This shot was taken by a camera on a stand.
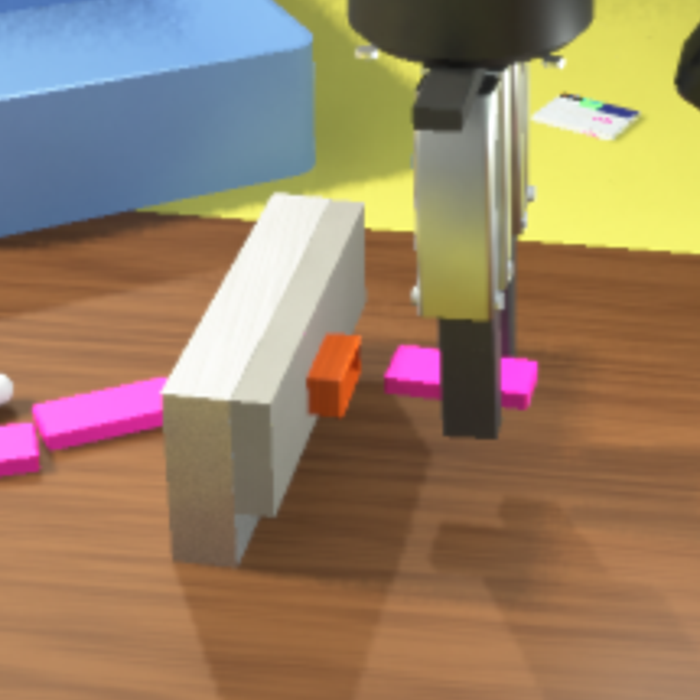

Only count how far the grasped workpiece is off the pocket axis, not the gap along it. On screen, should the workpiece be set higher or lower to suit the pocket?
lower
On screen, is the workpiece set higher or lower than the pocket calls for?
higher
